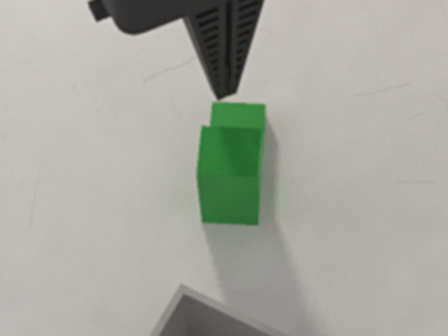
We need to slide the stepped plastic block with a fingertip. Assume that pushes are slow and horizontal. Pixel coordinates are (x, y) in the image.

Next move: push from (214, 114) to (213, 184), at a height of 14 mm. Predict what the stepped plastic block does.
It slides, and turns counterclockwise by about 30° (seen from above).
